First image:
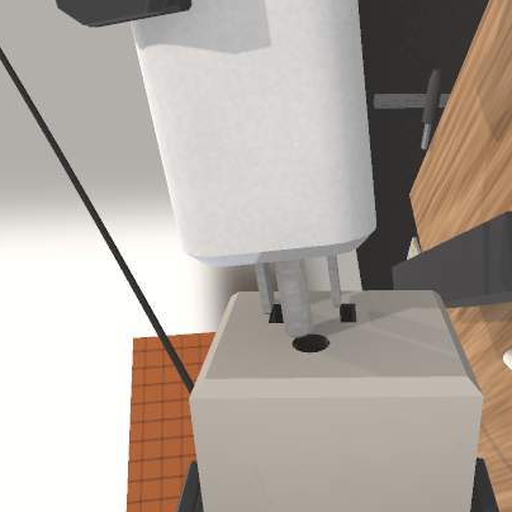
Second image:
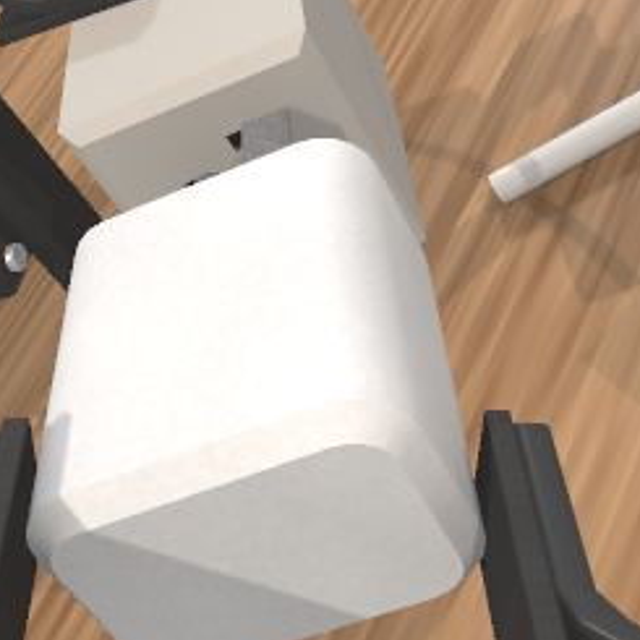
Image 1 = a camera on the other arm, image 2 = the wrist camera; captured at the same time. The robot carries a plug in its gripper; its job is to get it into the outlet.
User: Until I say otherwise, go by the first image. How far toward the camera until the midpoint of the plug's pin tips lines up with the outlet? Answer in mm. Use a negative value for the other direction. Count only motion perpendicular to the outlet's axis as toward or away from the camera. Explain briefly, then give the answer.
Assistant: The first image: tip at (301, 316), outlet at (312, 326)
The second image: tip at (251, 168), outlet at (243, 178)
Let g be the gap along the axis, d the offset away from the first image's camera, and s the offset to the right in the first image
s ≈ -1.8 mm
In the first image it looks 1.8 mm out along the axis: 0.88 g + 0.47 d = 1.8
In the second image it looks 1.2 mm across the axis (right is positive): 0.89 d + 0.45 s = 1.2
Solving: g = 0.8 mm, d = 2.3 mm
=> 2.3

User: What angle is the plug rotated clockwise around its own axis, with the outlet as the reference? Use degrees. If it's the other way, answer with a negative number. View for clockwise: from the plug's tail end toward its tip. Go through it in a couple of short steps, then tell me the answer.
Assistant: Across its tip, its midline runs from (262, 320) to (341, 312)
Matched to the outlet, that would run from (262, 320) to (341, 312)
So it's rolled about 0°
=> 0

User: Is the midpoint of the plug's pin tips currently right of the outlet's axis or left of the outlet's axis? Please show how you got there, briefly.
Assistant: Tip at (301, 316), outlet at (312, 326)
Gap along the axis ≈ 0.9 mm
Pushed straight in, it lands at (301, 320)
Its miss has a component of 10.2 px left
Scale that way ≈ 5.69 px/mm
Offset = 10.2 / 5.69 = 1.8 mm
=> left

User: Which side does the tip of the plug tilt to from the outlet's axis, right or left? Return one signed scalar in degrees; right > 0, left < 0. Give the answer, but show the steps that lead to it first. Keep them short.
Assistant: Tip at (301, 316)
30 mm back along its center line: (276, 145)
If it were straight, that would be at (295, 144)
The difference has a component of 19.4 px left
At about 6.42 px/mm, that's 19.4 / 6.42 = 3.0 mm
Its tail end leans asin(3.0 / 30) = 6° that way, so its tip points right
=> 6

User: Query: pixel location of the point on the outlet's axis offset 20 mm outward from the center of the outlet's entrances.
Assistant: (309, 215)

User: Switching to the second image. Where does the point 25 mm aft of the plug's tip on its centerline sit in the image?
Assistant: (254, 302)

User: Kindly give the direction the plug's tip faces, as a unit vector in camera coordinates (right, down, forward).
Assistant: [-0.04, -0.53, 0.85]

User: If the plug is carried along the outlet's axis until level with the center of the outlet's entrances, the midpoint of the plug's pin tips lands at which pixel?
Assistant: (251, 163)
